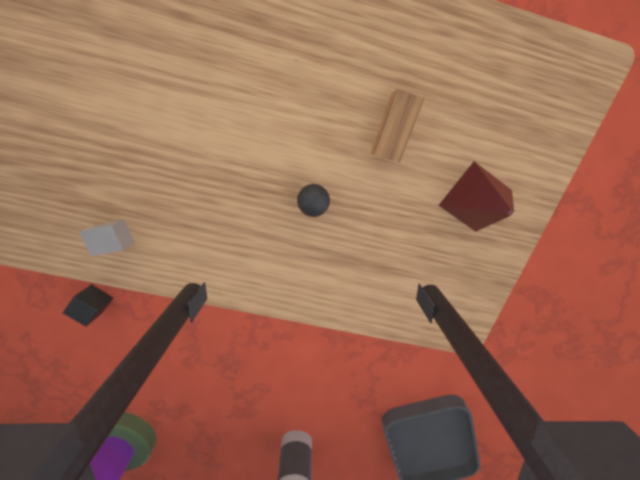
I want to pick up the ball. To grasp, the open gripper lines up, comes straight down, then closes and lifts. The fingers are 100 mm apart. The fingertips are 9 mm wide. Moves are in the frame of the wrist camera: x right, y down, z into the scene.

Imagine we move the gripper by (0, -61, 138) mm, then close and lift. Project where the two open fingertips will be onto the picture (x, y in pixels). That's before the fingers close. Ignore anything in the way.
(263, 200) and (369, 201)

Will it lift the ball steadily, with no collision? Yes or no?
Yes

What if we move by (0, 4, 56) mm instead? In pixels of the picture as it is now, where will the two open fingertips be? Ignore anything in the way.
(239, 281) and (389, 282)

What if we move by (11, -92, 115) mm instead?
(270, 161) and (385, 162)

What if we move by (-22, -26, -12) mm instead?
(146, 235) and (376, 238)

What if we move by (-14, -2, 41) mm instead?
(210, 275) and (372, 276)

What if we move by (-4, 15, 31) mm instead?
(220, 306) and (392, 307)

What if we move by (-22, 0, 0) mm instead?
(160, 290) and (371, 291)

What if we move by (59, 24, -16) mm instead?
(333, 354) and (569, 354)

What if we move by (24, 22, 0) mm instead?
(258, 337) and (467, 338)
